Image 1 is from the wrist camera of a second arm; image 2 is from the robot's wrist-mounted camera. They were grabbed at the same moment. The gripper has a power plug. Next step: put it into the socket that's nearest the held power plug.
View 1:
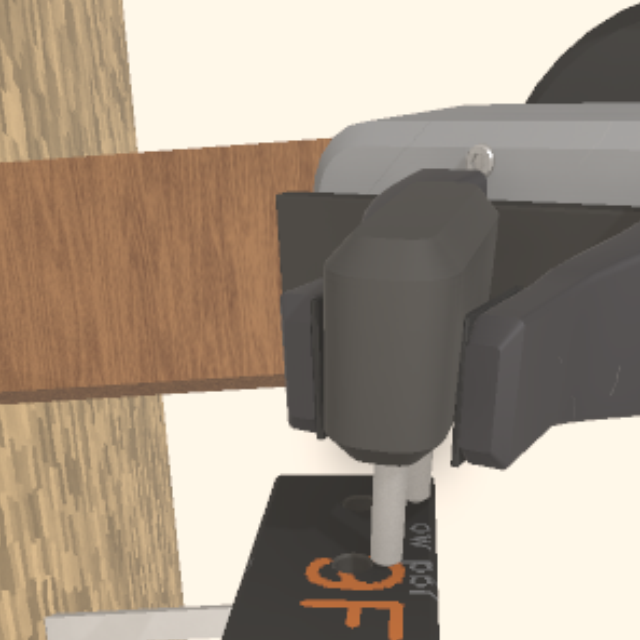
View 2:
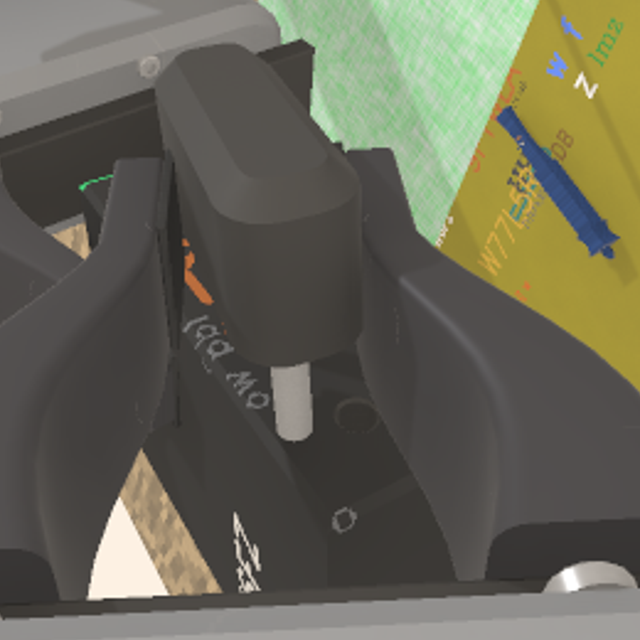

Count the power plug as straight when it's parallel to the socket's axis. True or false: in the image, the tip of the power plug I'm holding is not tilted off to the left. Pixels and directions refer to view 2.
True
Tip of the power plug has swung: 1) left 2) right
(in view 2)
2
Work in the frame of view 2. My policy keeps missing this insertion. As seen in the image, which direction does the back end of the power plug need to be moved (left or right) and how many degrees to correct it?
Right, 2.9 degrees
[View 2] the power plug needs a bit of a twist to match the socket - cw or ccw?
ccw
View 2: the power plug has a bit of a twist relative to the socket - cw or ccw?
cw
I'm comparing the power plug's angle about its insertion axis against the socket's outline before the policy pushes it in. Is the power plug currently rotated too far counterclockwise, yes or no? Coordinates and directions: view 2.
No.
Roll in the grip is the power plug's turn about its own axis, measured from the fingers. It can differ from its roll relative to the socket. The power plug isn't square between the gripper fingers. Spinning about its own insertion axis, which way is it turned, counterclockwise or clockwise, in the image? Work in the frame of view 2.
counterclockwise
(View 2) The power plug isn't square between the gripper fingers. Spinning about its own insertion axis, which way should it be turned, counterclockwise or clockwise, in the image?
clockwise
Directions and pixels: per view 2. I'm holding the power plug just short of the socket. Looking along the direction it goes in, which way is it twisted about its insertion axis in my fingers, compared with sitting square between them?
Counterclockwise
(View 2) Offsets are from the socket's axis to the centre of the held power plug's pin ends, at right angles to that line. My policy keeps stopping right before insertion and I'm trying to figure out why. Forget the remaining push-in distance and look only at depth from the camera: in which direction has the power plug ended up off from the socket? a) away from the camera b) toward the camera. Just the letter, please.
b
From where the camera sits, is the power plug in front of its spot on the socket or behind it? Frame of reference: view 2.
in front
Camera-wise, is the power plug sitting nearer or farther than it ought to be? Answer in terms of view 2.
nearer
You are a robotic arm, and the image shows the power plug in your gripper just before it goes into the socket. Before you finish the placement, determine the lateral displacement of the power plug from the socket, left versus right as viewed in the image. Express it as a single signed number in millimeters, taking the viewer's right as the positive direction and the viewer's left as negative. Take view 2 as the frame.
-6.0 mm
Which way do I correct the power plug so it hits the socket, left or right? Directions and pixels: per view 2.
right
